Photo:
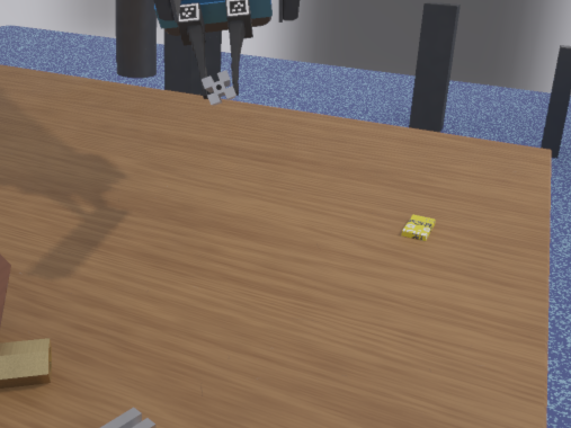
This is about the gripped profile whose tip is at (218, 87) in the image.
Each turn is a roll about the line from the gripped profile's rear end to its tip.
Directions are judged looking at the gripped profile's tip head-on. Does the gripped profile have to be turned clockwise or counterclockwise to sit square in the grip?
clockwise
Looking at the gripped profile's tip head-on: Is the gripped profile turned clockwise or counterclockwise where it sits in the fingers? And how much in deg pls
13.9 deg counterclockwise
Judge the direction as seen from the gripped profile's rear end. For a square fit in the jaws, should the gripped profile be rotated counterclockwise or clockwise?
counterclockwise
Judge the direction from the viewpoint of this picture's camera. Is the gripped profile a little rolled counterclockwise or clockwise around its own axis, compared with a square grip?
counterclockwise
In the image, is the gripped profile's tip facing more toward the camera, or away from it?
toward
